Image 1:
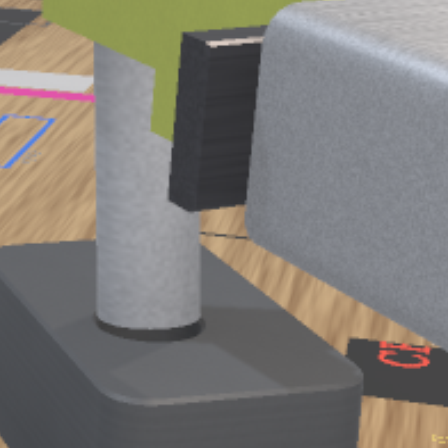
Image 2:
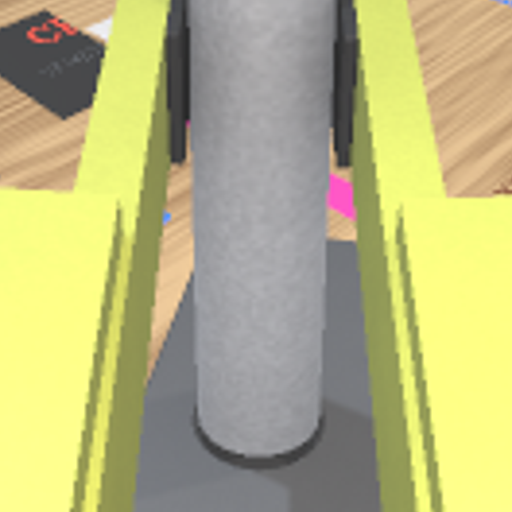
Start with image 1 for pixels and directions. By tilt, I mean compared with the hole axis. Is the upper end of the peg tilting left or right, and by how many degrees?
Left, 4 degrees

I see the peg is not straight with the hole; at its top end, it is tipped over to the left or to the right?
It is tipped to the left.

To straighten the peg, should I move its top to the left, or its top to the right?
Top to the right

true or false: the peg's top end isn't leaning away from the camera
false

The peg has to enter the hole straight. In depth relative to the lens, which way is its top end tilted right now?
Away from the lens
